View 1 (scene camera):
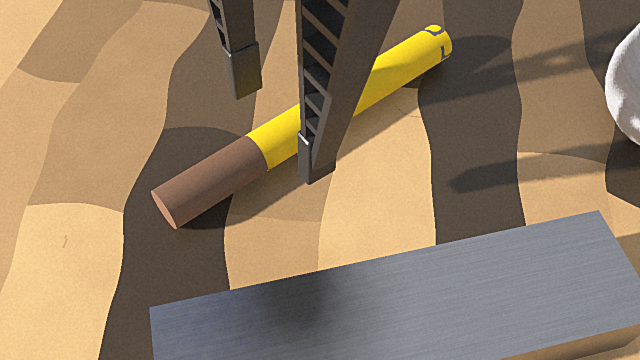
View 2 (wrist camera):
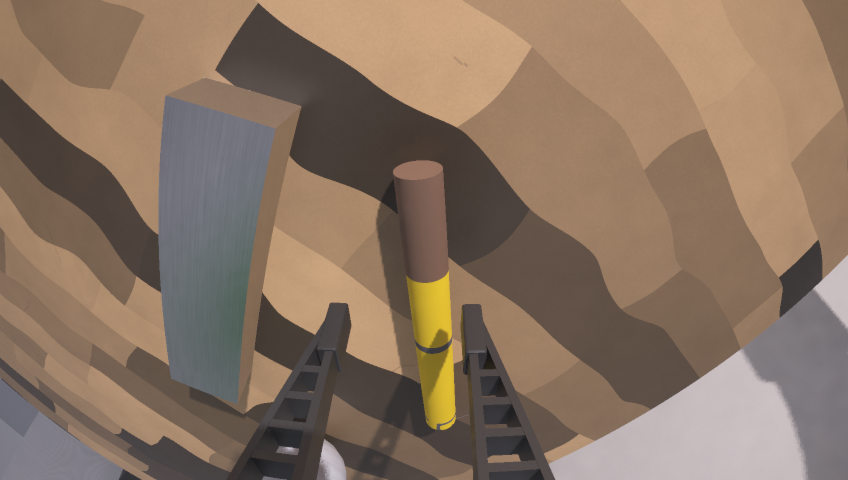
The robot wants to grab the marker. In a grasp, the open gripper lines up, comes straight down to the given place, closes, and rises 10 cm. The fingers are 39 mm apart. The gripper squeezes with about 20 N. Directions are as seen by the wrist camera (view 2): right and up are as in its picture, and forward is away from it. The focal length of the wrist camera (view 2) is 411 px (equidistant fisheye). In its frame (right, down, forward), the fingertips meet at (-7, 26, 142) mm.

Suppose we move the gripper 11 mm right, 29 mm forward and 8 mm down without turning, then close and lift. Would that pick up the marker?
Yes

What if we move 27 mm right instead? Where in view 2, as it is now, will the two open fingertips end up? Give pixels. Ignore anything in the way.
(426, 315) and (535, 314)

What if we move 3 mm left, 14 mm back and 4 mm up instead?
(331, 310) and (454, 312)

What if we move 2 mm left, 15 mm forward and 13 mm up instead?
(351, 273) and (451, 274)

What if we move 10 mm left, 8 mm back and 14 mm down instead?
(319, 356) and (433, 359)
